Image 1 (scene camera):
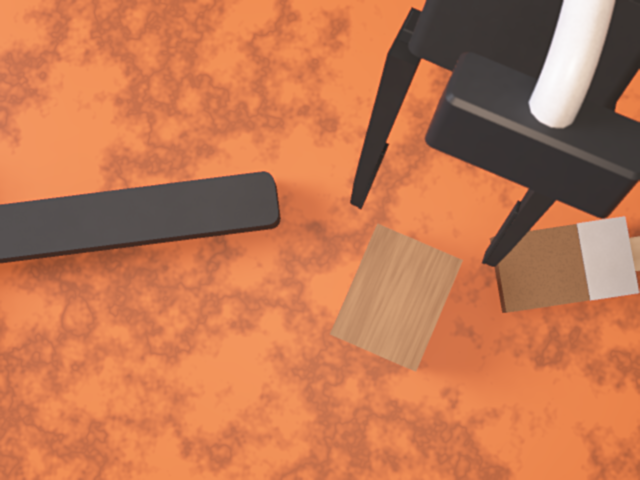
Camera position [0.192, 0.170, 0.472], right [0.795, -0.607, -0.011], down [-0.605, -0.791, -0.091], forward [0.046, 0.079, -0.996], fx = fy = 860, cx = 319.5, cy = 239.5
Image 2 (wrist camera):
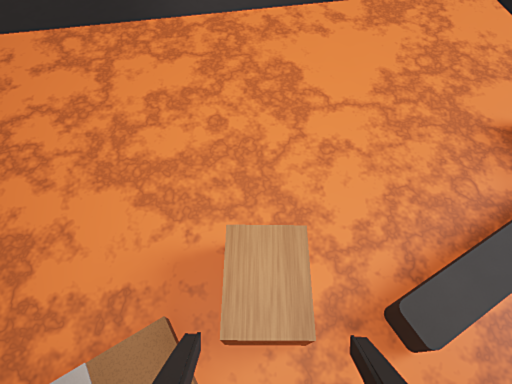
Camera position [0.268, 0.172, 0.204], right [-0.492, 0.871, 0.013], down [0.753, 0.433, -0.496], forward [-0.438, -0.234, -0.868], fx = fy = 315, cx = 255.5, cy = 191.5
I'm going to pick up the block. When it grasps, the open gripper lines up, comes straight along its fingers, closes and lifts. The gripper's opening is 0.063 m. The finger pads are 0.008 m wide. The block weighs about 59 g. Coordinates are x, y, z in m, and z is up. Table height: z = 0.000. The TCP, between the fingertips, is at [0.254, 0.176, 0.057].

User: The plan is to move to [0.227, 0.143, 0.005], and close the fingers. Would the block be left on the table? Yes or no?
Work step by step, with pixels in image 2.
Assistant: Open fingertips: [193, 277] and [293, 279]
Their height above the table: 0.005 m
Way in: a finger hits the block at [302, 313].
Answer: Yes

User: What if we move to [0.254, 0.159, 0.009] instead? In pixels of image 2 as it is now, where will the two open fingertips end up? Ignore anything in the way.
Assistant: [187, 332] and [298, 335]

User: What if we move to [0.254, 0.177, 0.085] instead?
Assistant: [192, 336] and [375, 339]

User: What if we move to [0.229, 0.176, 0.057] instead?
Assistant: [232, 288] and [369, 291]

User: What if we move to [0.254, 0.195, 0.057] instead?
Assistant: [240, 366] and [393, 369]
